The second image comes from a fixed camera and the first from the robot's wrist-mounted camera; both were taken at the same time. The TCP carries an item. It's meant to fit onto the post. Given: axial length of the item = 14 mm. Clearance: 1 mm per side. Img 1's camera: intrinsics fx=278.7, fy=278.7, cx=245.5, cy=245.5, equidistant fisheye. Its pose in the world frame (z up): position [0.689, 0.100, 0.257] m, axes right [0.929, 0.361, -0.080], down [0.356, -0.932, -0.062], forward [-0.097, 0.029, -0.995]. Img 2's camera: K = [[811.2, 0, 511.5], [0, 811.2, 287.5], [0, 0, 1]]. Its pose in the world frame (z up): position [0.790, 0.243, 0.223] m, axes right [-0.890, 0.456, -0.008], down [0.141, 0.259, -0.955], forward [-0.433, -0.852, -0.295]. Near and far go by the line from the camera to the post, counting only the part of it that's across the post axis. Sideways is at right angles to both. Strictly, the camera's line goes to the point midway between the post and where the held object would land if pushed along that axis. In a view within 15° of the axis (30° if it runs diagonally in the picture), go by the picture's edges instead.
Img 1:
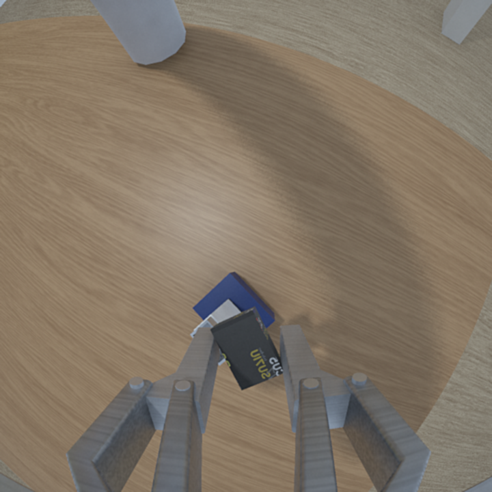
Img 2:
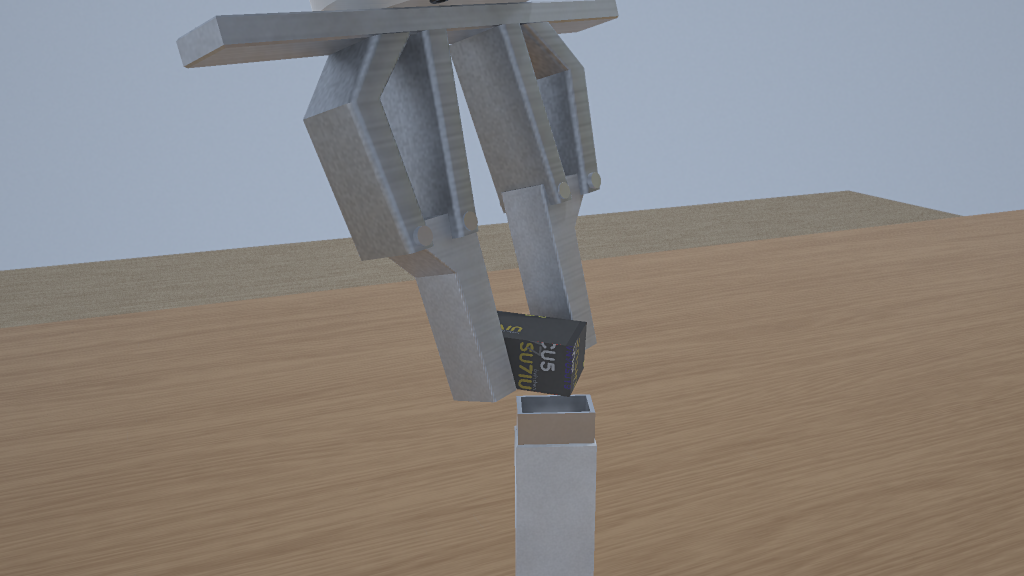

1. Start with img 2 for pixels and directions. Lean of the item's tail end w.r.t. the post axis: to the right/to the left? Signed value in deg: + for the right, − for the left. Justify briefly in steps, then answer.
Leading end at [524, 375]
10 mm back along its center line: [525, 341]
If it were straight, that would be at [524, 340]
The difference has a component of 1.7 px to the right
At about 3.74 px/mm, that's 1.7 / 3.74 = 0.5 mm
Its tail end leans asin(0.5 / 10) = 3° that way, so its leading end points to the left
So: 3

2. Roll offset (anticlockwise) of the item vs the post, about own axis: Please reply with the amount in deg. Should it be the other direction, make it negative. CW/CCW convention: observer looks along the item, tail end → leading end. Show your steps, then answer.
Across its leading end, its midline runs from [473, 367] to [577, 383]
Matched to the post, that would run from [470, 374] to [577, 376]
So it's rolled about 17° clockwise
So: -17

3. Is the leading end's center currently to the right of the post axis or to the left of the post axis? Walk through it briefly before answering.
Leading end at [524, 375], post at [554, 404]
Gap along the axis ≈ 17.6 mm
Pushed straight on, it lands at [524, 433]
Its miss has a component of 30.2 px to the left
Scale that way ≈ 3.46 px/mm
Offset = 30.2 / 3.46 = 8.7 mm
So: left

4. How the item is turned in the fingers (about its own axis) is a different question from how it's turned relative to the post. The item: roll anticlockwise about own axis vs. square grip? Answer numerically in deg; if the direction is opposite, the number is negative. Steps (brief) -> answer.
Across its leading end, its midline runs from [473, 367] to [577, 383]
Square in the fingers, that would run from [484, 360] to [567, 391]
So it's rolled about 24° anticlockwise
So: 24

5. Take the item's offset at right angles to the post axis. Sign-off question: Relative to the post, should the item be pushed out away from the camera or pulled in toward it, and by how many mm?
Out away from the camera, 19.3 mm

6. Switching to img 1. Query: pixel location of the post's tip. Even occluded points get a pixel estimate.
[213, 343]

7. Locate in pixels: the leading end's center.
[250, 343]

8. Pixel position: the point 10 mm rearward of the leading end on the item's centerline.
[247, 349]

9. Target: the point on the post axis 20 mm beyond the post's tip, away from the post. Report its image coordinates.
[204, 355]

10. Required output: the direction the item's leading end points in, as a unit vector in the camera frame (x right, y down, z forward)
[0.10, 0.10, 0.99]

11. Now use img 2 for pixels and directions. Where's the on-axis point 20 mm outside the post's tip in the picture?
[555, 341]

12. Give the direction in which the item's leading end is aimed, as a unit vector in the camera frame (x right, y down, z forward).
[-0.04, 0.95, 0.30]

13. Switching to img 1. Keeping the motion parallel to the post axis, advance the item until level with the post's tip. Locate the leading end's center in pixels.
[252, 333]

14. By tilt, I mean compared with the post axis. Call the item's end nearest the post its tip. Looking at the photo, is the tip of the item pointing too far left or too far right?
It's pointing too far right.

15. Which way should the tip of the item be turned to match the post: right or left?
Left
